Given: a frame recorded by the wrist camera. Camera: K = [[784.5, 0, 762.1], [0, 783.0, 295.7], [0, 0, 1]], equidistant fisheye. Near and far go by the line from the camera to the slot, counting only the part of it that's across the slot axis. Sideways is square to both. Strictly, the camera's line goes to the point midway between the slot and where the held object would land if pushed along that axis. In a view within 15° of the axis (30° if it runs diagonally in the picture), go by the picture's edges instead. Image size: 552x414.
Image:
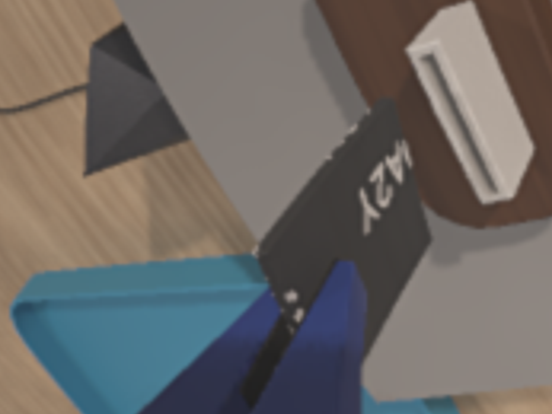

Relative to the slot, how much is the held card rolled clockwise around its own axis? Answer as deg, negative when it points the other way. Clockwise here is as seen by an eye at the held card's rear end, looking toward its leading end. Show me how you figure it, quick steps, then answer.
Across its leading end, its midline runs from [401, 171] to [413, 171]
Matched to the slot, that would run from [401, 173] to [413, 170]
So it's rolled about 13° clockwise
Answer: +13
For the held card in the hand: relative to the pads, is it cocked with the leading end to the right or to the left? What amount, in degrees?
Right, 3°
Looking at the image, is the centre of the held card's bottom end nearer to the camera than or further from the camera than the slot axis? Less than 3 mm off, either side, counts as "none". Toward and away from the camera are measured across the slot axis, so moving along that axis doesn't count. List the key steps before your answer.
Leading end at [407, 171], slot at [459, 128]
Gap along the axis ≈ 7.3 mm
Pushed straight in, it lands at [425, 143]
Its miss has a component of 31.0 px further from the camera
Scale that way ≈ 5.41 px/mm
Offset = 31.0 / 5.41 = 5.7 mm
Answer: Further
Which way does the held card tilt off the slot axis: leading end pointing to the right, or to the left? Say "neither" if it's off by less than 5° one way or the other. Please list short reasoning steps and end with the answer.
Leading end at [407, 171]
10 mm back along its center line: [376, 215]
If it were straight, that would be at [380, 216]
The difference has a component of 3.9 px to the left
At about 7.44 px/mm, that's 3.9 / 7.44 = 0.5 mm
Its rear end leans asin(0.5 / 10) = 3° that way, so its leading end points to the right
Answer: neither
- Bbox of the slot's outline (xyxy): [418, 52, 499, 196]
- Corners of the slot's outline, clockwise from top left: [418, 57], [433, 52], [499, 193], [485, 196]
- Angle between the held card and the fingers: 3°
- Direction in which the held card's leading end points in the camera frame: [0.07, -0.68, 0.73]
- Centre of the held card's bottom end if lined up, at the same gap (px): [442, 156]
